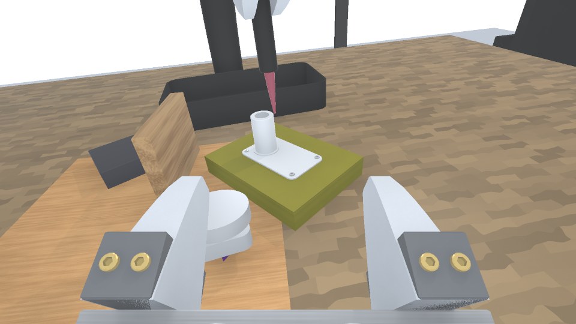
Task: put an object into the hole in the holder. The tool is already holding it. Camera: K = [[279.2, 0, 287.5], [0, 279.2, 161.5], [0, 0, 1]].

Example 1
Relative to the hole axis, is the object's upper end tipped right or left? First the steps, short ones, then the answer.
Lower end at [274, 113]
50 mm back along its center line: [266, 56]
If it were straight, that would be at [268, 56]
The difference has a component of 1.7 px left
At about 1.21 px/mm, that's 1.7 / 1.21 = 1.4 mm
Its upper end leans asin(1.4 / 50) = 2° that way, so its lower end points right
Answer: left
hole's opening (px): [261, 115]
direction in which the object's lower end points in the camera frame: [0.11, 0.87, 0.49]
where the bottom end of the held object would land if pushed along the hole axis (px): [275, 123]
